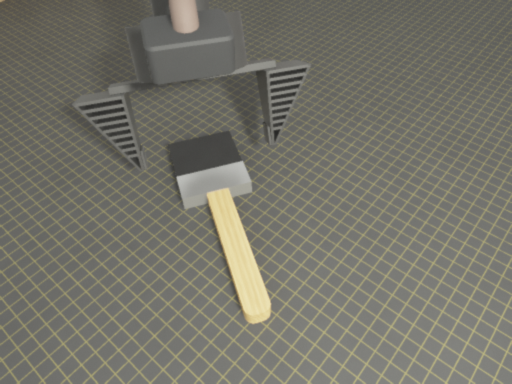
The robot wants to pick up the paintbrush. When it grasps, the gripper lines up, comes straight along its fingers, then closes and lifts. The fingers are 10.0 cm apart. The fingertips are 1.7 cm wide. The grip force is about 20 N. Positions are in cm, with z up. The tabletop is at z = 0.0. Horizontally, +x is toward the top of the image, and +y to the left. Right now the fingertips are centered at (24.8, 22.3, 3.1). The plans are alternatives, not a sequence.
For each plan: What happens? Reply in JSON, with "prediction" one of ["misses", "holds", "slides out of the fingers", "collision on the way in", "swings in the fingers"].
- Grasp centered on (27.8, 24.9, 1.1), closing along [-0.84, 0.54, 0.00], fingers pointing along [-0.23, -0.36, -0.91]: {"prediction": "slides out of the fingers"}
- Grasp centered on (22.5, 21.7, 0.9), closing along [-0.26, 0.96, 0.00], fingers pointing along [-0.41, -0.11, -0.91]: {"prediction": "holds"}
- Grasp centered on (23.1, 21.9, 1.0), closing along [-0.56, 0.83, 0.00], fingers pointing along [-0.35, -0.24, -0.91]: {"prediction": "holds"}
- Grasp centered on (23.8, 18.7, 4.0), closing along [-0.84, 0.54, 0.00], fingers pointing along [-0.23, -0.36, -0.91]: {"prediction": "misses"}
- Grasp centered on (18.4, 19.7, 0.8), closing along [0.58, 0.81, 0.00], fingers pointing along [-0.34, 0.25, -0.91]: {"prediction": "collision on the way in"}
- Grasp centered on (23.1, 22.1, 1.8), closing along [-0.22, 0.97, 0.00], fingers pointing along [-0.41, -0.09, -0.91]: {"prediction": "misses"}
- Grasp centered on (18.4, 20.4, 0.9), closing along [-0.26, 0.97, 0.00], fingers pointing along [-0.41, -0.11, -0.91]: {"prediction": "holds"}
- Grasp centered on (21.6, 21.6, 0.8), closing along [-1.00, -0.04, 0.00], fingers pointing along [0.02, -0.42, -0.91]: {"prediction": "collision on the way in"}
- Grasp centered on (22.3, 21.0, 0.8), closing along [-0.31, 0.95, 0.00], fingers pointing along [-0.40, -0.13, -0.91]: {"prediction": "holds"}
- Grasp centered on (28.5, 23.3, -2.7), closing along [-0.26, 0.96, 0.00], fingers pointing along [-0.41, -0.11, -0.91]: {"prediction": "collision on the way in"}
